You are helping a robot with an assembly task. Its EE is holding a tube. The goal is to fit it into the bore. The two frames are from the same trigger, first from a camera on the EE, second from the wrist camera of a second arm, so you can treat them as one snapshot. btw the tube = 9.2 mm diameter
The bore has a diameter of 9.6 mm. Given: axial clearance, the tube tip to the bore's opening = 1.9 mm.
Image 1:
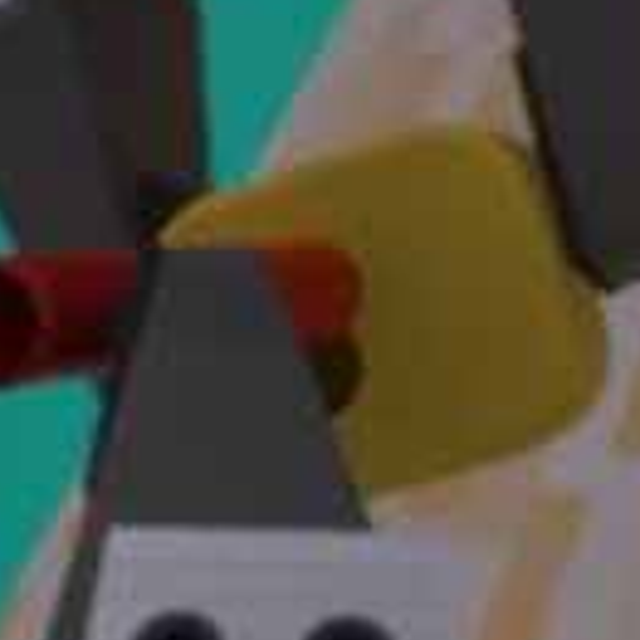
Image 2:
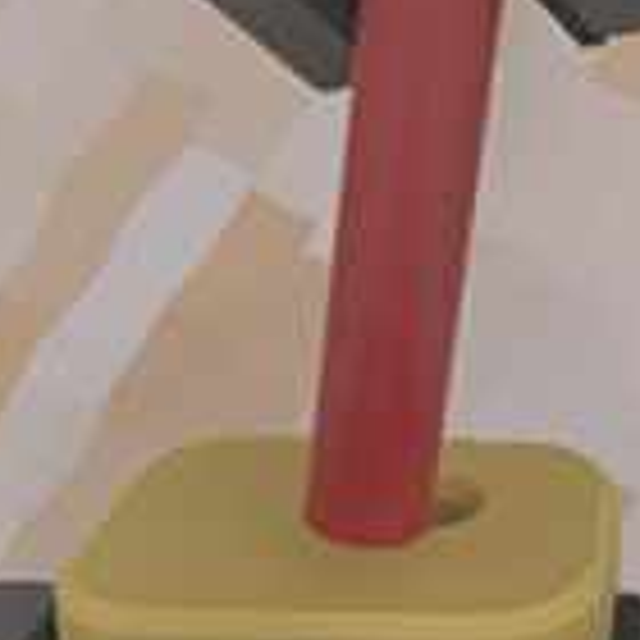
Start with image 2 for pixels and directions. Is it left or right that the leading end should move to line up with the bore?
Right
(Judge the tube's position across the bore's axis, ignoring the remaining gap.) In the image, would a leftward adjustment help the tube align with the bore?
No
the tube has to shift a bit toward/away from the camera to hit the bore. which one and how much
away, 5.8 mm
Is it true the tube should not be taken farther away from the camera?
No
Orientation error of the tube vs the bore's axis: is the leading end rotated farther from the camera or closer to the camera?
Farther
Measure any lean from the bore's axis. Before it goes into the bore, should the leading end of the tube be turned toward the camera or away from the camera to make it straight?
toward
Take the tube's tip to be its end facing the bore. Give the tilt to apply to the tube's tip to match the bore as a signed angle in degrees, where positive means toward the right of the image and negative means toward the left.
+8°
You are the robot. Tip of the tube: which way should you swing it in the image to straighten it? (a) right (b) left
a
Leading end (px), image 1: (316, 290)
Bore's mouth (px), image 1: (313, 368)
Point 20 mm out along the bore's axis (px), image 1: (233, 383)
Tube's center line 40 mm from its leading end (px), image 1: (59, 316)
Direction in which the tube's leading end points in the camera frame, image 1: [0.40, 0.14, 0.90]
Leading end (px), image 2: (367, 516)
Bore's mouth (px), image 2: (423, 500)
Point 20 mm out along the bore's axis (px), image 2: (415, 252)
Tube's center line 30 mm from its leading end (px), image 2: (417, 124)
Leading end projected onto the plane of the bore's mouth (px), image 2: (368, 539)
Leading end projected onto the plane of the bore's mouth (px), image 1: (323, 290)
